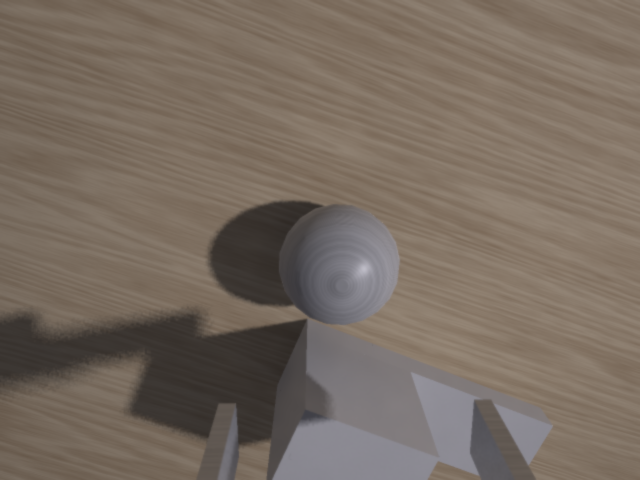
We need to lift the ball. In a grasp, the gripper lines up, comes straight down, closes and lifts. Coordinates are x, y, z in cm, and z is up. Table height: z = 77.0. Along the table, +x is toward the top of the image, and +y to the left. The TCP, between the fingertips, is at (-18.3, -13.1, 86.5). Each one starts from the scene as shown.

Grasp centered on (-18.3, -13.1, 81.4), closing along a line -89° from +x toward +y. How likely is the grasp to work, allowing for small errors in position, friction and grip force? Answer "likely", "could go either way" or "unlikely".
unlikely

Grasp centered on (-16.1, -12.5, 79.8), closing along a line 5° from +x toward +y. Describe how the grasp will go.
A finger hits the stepped block on the way in.

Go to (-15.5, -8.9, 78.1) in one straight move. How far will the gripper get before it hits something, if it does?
About 6.0 cm
